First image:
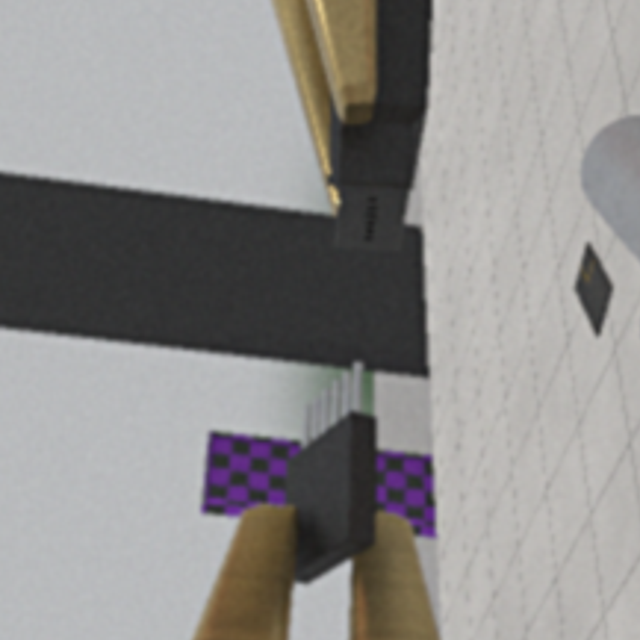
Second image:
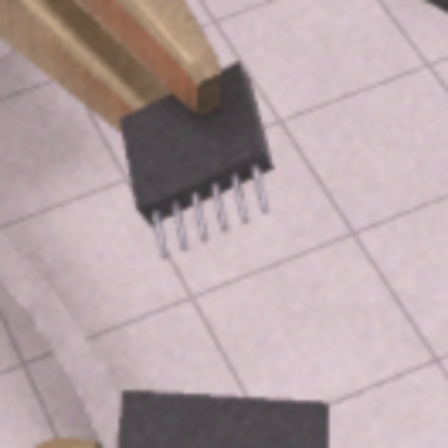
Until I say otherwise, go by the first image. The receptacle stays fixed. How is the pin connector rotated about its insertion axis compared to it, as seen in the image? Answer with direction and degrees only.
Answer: clockwise 27 degrees
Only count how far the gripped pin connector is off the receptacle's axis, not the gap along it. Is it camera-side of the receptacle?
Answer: Yes.
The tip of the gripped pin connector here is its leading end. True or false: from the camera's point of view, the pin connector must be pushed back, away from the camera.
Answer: True
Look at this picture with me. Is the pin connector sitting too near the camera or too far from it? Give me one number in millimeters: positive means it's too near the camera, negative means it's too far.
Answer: +2.4 mm
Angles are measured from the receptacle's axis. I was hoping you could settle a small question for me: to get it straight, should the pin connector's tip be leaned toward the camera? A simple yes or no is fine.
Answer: Yes
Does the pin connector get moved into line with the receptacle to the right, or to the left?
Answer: right
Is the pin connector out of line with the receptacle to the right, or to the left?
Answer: left
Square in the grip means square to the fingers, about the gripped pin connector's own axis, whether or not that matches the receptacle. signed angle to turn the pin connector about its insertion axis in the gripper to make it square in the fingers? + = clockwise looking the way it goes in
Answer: -27°
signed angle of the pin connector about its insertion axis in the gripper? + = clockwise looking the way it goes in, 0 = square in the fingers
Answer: +27°
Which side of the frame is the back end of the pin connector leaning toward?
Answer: Right
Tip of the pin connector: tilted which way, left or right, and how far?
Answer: 2° to the left
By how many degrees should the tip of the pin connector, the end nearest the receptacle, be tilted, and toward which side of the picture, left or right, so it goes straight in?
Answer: 2° to the right
